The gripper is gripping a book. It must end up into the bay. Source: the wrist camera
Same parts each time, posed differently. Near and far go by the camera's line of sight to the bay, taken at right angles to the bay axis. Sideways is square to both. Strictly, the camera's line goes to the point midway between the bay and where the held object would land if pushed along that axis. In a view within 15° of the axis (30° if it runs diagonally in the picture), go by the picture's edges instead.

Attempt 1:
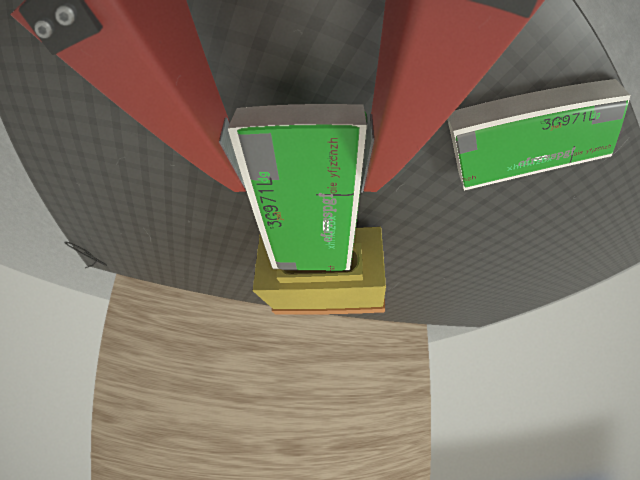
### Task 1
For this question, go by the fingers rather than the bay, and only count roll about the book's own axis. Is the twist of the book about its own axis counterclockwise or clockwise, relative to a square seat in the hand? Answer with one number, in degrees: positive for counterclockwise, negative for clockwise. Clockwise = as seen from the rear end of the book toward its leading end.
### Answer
0.0

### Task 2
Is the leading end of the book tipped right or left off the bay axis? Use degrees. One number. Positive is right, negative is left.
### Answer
-8.7

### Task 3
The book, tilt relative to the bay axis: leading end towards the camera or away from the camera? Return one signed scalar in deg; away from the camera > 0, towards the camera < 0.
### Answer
-1.2

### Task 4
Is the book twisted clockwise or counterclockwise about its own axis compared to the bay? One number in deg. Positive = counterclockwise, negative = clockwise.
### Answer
0.0

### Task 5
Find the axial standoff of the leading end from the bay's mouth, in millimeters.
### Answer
5.0 mm

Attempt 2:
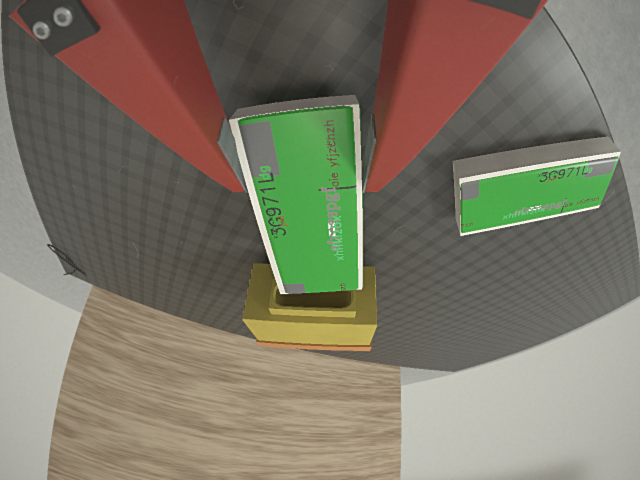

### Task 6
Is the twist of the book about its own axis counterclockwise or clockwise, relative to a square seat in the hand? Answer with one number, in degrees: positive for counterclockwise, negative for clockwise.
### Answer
2.1

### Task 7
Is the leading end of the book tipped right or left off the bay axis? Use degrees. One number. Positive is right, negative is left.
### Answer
2.1

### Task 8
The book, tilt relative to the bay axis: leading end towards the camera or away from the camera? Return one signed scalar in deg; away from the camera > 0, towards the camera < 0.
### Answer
-11.1

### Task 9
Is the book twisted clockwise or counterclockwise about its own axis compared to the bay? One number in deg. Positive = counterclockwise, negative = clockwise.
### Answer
3.9

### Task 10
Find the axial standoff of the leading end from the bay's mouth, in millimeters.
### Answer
18.8 mm

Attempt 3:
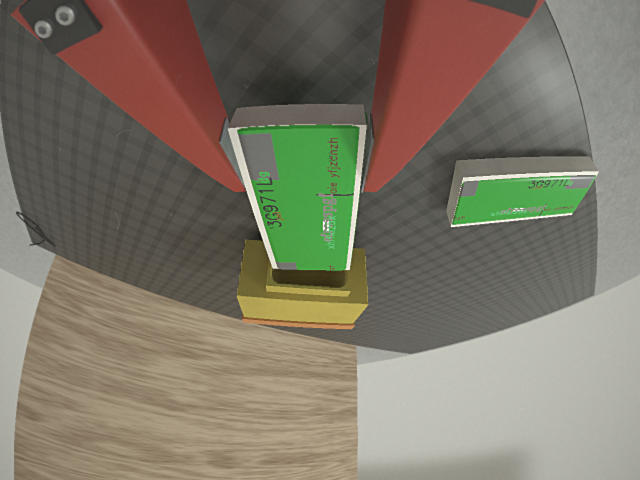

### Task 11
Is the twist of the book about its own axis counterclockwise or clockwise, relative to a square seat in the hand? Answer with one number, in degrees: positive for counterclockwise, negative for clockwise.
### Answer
0.0

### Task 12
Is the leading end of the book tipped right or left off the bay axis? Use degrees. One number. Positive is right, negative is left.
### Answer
8.7

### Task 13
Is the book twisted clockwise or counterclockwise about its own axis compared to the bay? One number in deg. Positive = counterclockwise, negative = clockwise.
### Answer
-1.0

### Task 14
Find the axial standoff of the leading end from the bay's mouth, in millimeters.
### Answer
14.5 mm

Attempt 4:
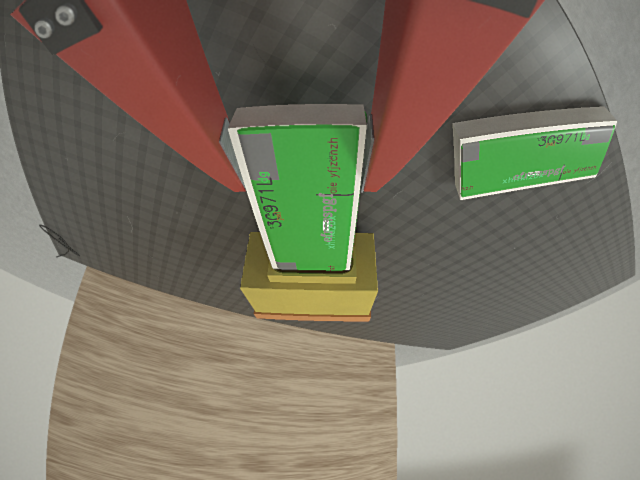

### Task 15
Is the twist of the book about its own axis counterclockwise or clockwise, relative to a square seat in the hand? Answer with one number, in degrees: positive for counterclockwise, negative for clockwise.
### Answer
0.0

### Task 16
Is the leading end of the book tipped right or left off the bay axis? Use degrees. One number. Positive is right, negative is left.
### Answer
0.0

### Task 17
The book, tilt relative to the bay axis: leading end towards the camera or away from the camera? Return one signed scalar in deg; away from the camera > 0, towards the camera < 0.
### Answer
0.0

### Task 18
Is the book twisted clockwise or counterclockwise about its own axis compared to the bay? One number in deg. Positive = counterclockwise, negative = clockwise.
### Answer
0.0

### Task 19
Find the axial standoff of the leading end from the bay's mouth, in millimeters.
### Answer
1.3 mm

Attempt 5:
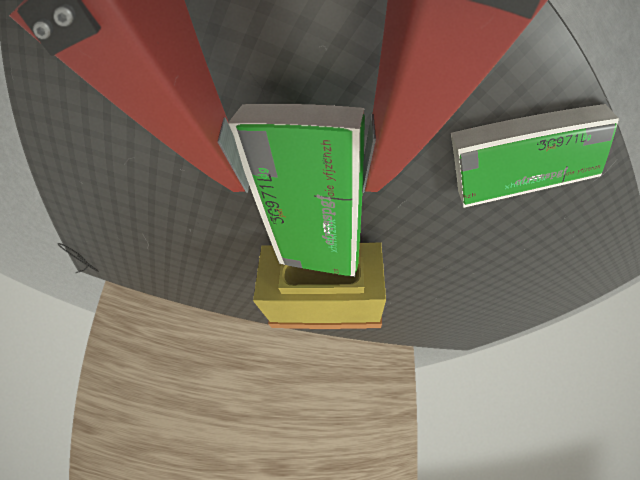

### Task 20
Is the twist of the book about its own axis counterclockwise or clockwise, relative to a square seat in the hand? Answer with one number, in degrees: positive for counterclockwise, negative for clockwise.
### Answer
-11.3

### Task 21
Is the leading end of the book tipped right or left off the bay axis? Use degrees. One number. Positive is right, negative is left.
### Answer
-1.1

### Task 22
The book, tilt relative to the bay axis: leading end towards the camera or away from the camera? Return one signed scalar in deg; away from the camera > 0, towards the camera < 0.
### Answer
0.3

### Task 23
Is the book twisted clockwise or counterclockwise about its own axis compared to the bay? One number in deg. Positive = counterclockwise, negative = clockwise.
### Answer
-11.3

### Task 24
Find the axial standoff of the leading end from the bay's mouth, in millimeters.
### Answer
12.2 mm

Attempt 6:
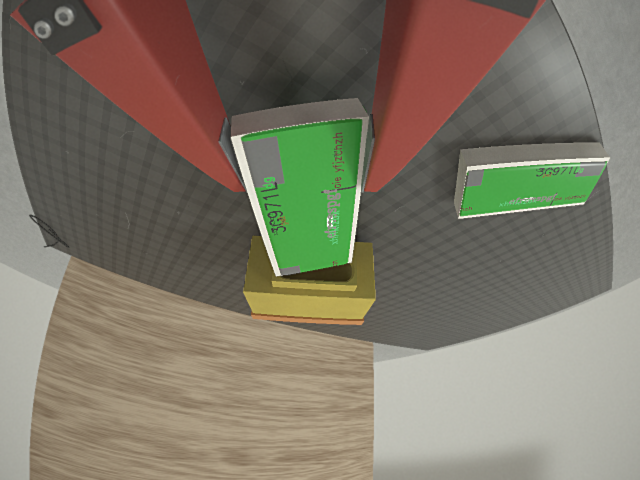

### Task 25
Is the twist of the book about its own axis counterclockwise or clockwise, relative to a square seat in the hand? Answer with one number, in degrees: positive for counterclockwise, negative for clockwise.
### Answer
13.1

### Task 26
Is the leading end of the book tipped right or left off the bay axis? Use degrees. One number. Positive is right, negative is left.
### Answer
5.2

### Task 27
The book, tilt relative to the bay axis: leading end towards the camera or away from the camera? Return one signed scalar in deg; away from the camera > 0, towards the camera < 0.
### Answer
-0.9

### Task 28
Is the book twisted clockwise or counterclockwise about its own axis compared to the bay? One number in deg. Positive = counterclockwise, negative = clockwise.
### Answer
13.1

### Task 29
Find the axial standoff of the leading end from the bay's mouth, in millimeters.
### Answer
11.3 mm

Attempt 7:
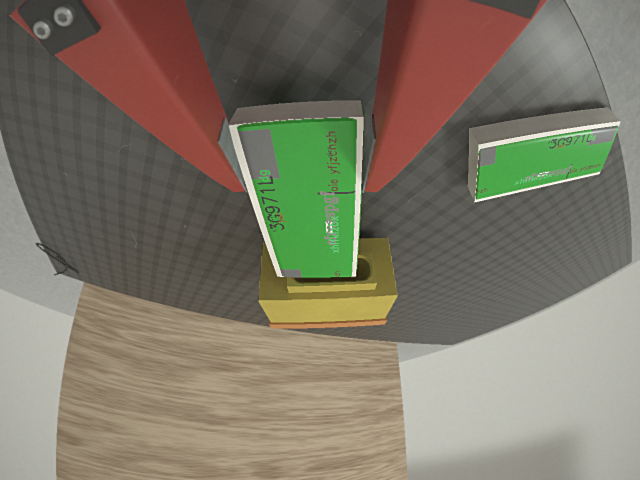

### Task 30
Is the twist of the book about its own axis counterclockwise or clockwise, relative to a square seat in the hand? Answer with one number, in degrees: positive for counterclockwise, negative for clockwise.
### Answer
-0.1

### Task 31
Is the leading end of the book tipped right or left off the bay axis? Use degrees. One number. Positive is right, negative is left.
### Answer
2.2

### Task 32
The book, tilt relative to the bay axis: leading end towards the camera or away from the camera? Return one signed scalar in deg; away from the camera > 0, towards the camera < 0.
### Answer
-4.6

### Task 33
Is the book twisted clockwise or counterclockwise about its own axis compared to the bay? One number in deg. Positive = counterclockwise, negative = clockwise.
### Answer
-3.3

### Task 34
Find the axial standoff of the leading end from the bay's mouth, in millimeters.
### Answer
3.3 mm

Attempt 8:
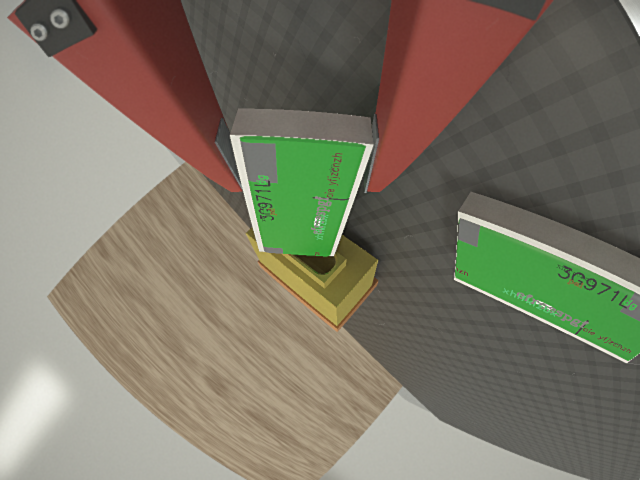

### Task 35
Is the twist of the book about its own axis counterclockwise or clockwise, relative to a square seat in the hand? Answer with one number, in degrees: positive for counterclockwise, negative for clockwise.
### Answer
-0.2

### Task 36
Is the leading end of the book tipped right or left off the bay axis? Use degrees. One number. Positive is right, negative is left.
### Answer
-6.5

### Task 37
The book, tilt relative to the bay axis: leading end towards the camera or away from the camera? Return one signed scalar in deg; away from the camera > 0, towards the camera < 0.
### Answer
8.7

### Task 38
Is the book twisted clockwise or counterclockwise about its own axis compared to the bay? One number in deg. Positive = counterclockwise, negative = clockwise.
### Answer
39.7

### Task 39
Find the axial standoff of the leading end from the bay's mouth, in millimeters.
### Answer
8.7 mm
